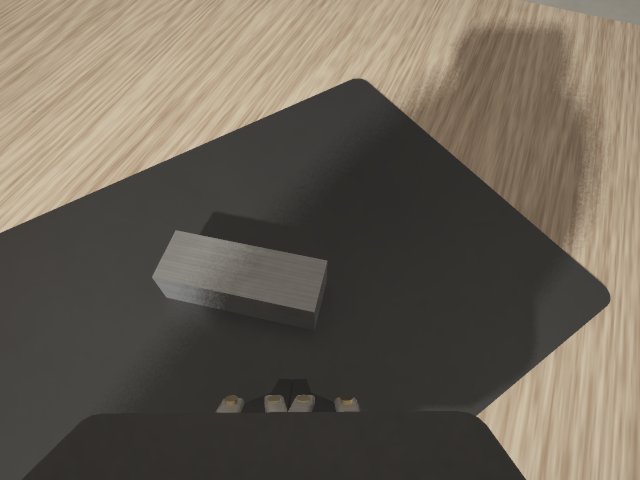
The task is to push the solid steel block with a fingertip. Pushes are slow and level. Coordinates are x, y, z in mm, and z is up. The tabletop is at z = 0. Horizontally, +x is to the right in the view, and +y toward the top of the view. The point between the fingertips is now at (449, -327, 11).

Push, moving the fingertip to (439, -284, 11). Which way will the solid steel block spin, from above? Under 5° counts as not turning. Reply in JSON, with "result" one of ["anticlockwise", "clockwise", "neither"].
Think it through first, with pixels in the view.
The push goes from (292, 391) to (273, 294).
In the view, it goes mostly up.
The center of mass is at (244, 279).
The push's line passes right of the center of mass.
Pushing up, right of the center of mass, turns it counterclockwise.
Answer: {"result": "anticlockwise"}

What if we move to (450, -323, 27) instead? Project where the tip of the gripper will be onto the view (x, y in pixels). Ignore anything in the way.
(292, 371)

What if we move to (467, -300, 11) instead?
(334, 326)

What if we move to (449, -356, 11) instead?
(290, 472)

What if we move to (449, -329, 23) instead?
(291, 389)

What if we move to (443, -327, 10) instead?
(278, 392)
